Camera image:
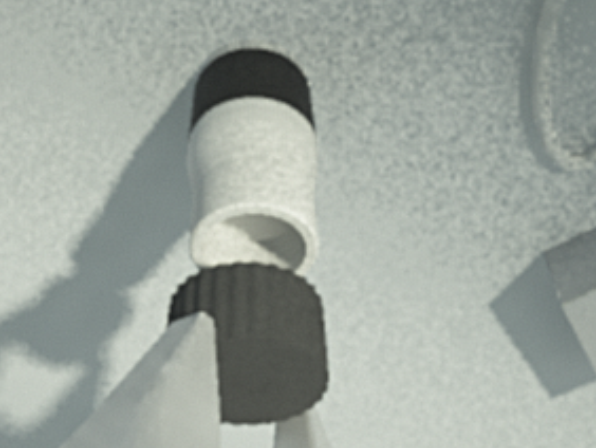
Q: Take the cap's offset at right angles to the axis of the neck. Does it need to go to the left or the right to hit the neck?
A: right

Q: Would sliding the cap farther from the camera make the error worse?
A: Yes
